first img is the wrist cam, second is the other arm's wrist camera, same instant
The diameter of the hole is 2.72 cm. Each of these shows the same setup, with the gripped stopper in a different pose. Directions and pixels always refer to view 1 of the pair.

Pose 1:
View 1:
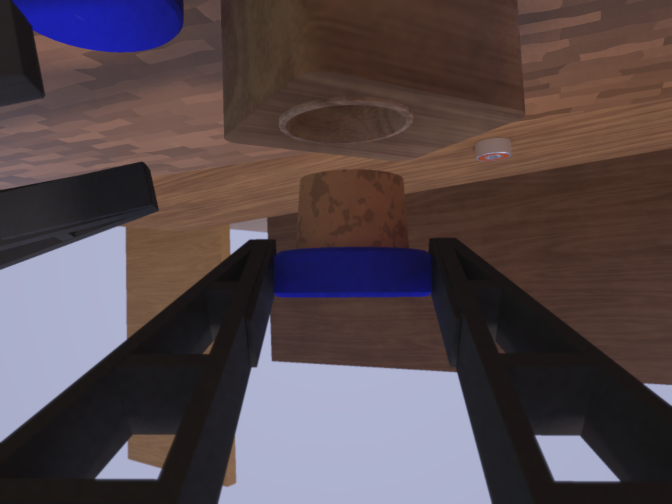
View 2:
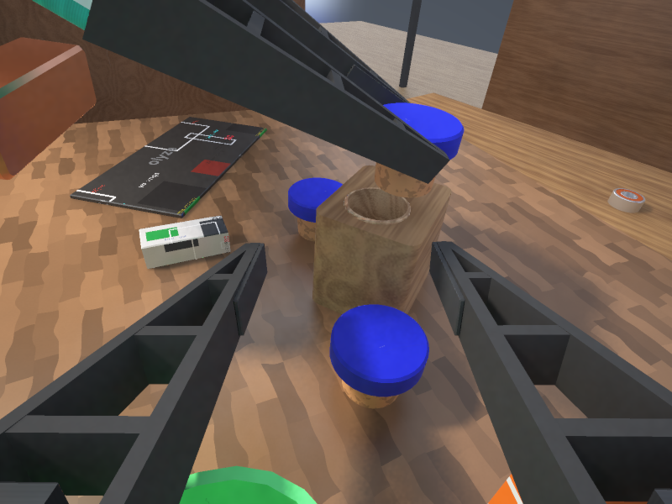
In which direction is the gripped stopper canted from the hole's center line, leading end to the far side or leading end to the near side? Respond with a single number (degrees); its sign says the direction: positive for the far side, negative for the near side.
0
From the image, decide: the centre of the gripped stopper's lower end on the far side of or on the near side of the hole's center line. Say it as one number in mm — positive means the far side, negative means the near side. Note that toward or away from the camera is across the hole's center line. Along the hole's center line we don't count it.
10.0
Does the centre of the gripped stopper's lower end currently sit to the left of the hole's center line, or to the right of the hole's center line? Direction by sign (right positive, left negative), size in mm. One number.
0.8
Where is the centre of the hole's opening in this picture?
[345, 126]
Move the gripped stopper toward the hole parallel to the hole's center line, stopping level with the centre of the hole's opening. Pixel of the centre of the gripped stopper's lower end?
[349, 138]

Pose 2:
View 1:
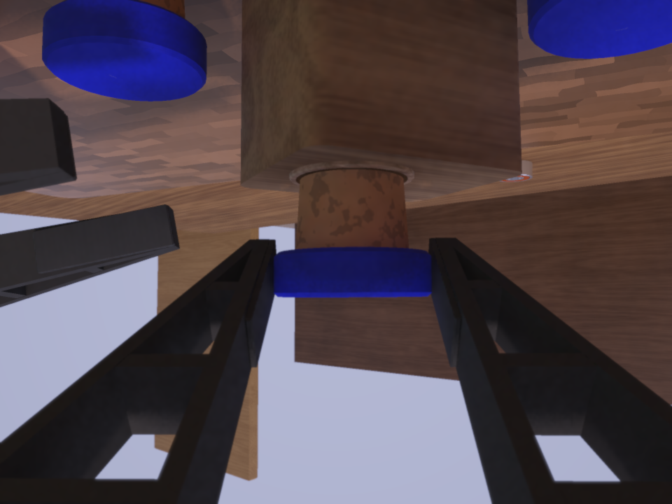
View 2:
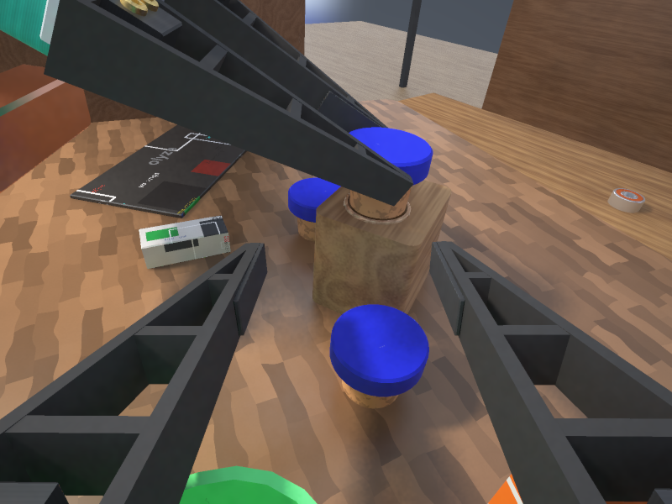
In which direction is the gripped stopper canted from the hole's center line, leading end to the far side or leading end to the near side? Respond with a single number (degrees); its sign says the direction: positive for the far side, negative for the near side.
0
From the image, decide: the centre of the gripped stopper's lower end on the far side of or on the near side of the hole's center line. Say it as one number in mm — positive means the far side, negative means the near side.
0.0
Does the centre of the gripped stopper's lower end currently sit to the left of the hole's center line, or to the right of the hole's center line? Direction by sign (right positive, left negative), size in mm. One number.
0.0
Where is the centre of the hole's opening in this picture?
[351, 180]
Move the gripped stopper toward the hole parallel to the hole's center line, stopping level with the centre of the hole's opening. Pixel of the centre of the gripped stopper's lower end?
[351, 180]

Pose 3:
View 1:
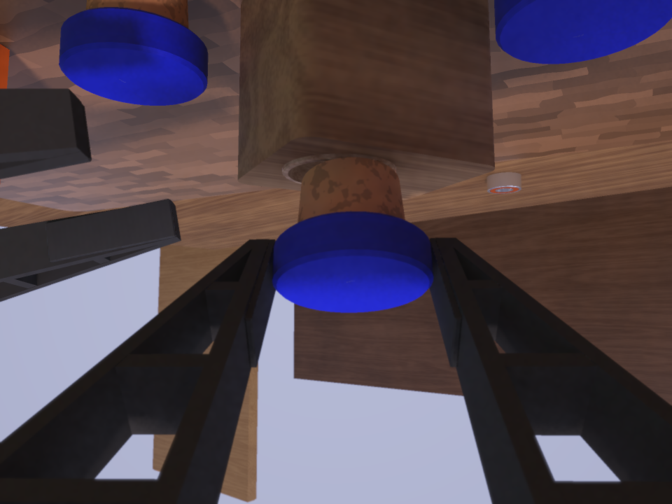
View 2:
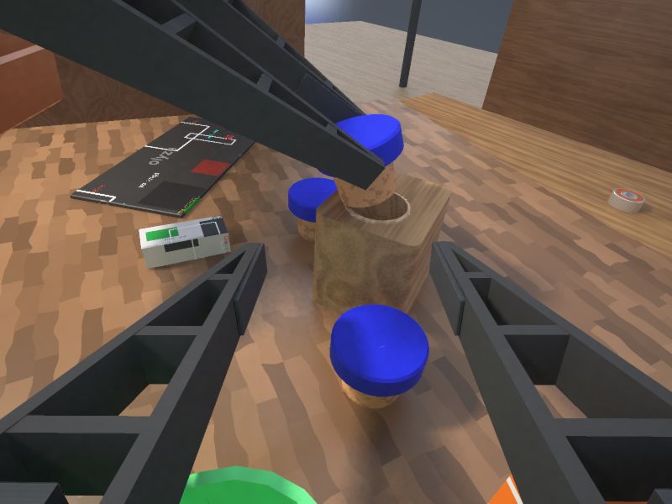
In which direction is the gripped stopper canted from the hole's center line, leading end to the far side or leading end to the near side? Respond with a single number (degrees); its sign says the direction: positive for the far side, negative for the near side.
19
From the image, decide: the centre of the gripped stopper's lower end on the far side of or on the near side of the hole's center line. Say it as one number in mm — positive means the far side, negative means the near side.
-4.6
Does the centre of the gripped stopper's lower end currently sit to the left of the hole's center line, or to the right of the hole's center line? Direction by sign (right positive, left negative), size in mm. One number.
2.9
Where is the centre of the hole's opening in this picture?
[339, 174]
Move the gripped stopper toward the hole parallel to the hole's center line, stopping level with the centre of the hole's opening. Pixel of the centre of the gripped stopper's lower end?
[350, 170]

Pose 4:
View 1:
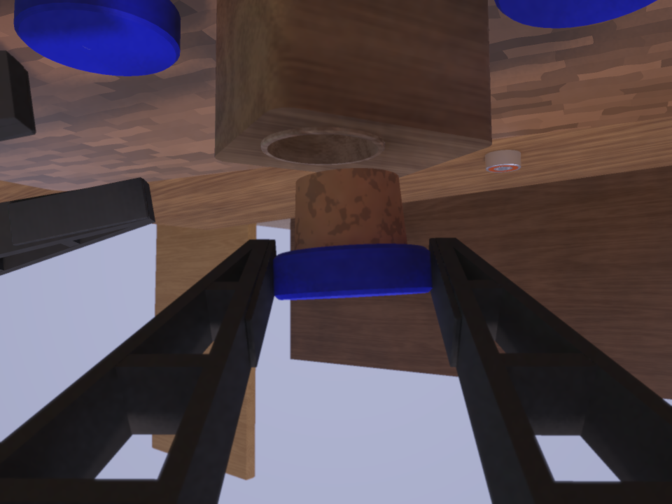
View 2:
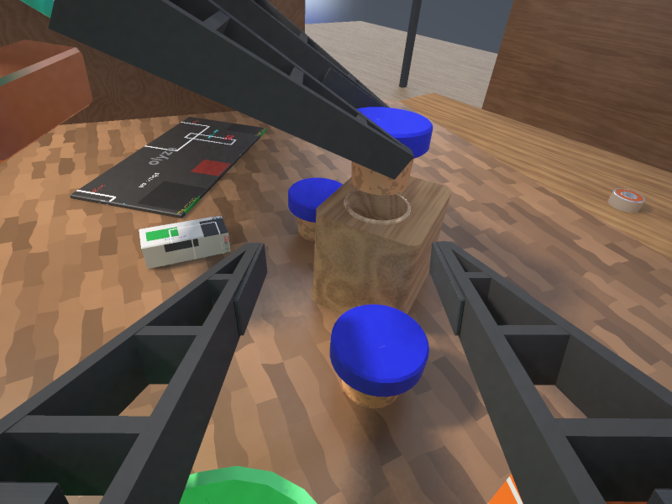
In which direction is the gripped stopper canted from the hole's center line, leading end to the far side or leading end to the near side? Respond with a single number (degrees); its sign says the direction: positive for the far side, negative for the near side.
1
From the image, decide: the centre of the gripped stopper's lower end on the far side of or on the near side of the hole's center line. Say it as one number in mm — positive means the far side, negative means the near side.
0.2
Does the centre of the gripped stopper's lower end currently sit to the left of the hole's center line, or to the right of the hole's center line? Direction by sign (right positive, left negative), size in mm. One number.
5.9
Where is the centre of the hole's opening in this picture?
[323, 150]
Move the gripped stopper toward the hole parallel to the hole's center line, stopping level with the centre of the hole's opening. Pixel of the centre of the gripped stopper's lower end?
[347, 150]
